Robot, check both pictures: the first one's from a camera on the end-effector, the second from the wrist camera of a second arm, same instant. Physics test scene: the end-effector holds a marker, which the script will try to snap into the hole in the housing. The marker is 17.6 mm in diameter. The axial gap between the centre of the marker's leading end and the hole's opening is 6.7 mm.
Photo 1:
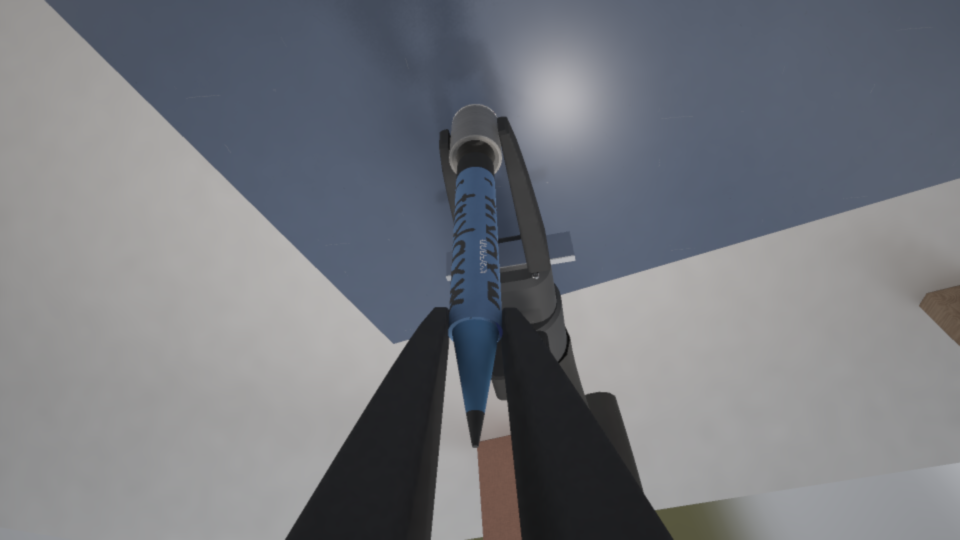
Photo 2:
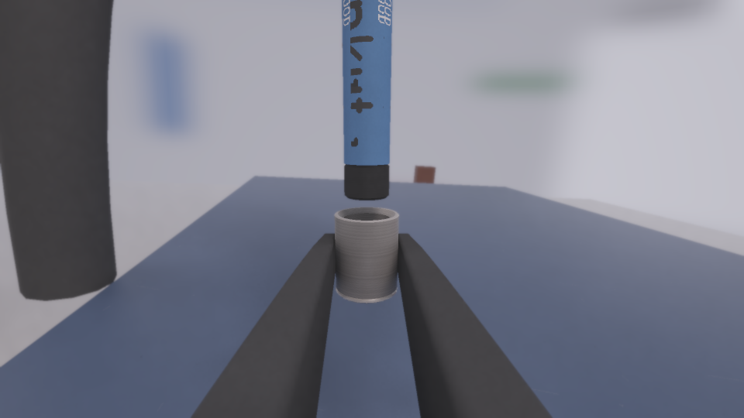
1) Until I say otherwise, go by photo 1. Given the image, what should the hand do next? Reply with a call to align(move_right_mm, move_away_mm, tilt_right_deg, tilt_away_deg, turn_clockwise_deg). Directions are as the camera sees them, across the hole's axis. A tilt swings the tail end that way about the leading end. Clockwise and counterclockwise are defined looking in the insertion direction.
align(0.0, 0.0, 0, 0, 0)
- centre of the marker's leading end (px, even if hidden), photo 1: (475, 167)
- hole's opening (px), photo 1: (475, 159)
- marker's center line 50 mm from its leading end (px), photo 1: (475, 238)
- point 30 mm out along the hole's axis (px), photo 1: (475, 197)
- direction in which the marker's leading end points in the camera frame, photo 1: [0.01, -0.73, 0.68]
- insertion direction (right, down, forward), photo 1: [0.01, -0.73, 0.68]
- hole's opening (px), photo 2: (366, 213)
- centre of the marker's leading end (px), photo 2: (366, 196)
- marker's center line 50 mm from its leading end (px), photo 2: (367, 59)
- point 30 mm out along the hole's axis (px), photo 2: (366, 135)
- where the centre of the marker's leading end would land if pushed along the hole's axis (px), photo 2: (366, 213)
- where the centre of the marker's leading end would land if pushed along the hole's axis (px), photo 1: (475, 159)
